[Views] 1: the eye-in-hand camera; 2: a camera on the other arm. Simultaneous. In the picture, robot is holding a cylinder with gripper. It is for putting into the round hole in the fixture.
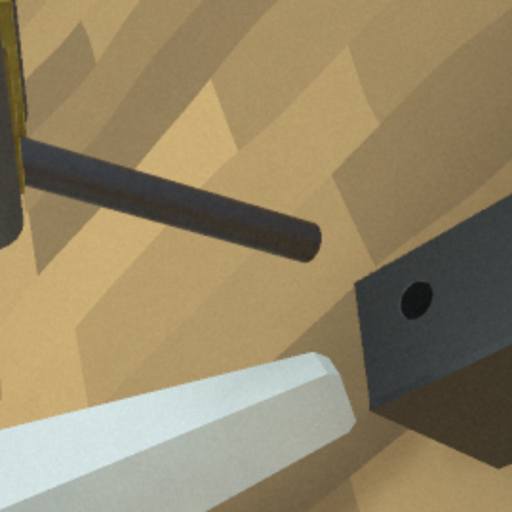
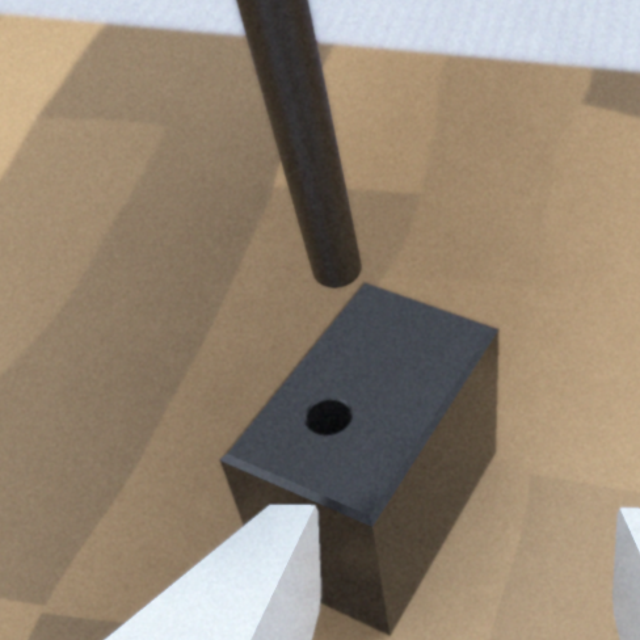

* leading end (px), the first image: (310, 243)
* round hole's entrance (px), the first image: (415, 299)
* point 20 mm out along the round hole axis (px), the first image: (327, 252)
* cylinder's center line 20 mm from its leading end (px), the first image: (191, 209)
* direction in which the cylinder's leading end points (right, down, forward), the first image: [0.87, 0.25, 0.41]
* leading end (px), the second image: (337, 269)
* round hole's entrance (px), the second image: (328, 416)
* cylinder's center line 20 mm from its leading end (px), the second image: (309, 152)
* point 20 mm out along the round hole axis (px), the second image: (309, 317)
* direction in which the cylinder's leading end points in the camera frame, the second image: [0.01, 0.50, 0.87]
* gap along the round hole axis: 27 mm
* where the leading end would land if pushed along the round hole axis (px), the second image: (359, 409)
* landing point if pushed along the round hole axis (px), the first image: (433, 309)

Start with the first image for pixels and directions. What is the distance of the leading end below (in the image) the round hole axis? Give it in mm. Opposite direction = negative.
0

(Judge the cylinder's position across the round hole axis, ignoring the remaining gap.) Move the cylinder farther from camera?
Yes

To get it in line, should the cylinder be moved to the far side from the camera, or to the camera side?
To the far side from the camera, 4 mm.

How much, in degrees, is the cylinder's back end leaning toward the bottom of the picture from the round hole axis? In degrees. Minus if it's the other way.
10

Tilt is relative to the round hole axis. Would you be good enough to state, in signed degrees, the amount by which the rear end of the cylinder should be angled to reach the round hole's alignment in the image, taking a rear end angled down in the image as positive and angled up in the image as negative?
-10°

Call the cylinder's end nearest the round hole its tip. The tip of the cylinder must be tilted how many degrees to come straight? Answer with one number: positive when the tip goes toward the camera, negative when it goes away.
-4°

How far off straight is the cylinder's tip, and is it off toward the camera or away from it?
4°, toward the camera

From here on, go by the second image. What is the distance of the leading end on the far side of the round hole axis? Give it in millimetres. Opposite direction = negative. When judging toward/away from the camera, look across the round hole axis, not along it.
0
